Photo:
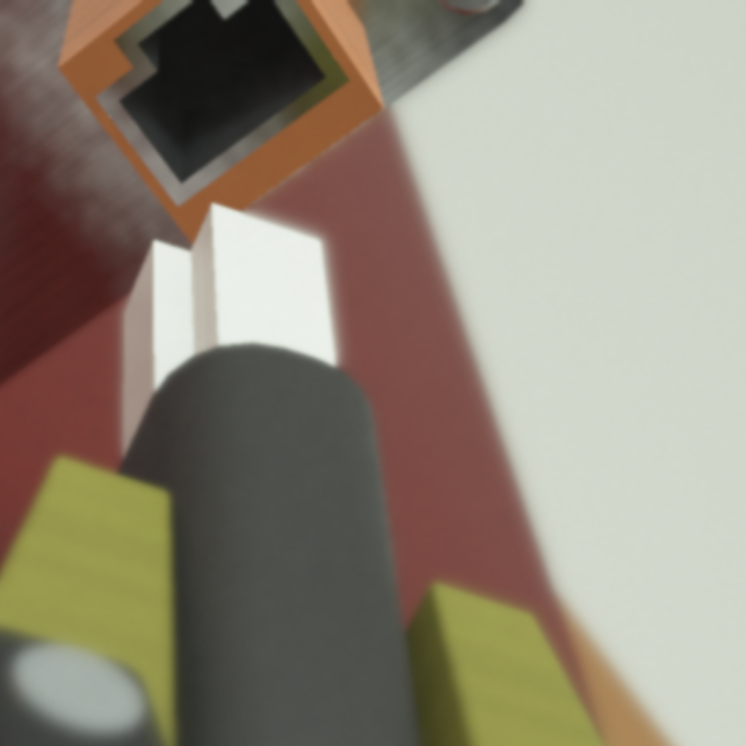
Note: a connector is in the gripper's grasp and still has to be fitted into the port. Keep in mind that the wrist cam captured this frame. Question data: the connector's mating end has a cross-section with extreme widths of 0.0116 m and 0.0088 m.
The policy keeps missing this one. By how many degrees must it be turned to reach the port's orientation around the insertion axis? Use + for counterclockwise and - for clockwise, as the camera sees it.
-32°
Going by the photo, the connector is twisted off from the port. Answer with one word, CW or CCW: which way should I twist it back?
CW
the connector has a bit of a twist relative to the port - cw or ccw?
ccw
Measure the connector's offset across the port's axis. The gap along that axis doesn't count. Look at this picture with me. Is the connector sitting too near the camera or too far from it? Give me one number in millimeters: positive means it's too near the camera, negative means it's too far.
-4.7 mm
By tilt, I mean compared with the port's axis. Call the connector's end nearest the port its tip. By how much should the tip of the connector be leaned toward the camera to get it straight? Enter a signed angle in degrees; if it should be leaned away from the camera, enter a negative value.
-11°
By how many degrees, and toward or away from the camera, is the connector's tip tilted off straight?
11 degrees, toward the camera.
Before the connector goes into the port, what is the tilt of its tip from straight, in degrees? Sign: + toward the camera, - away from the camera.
+11°
